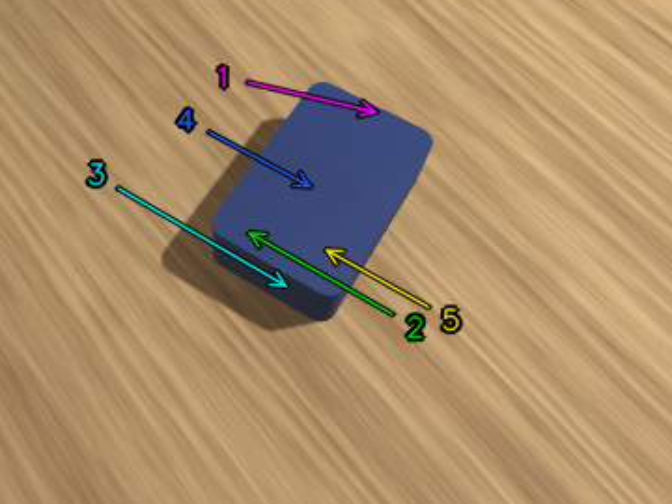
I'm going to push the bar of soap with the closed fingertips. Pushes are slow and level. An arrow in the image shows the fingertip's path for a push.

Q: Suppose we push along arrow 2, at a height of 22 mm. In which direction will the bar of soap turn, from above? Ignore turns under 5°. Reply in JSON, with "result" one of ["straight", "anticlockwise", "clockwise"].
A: {"result": "clockwise"}
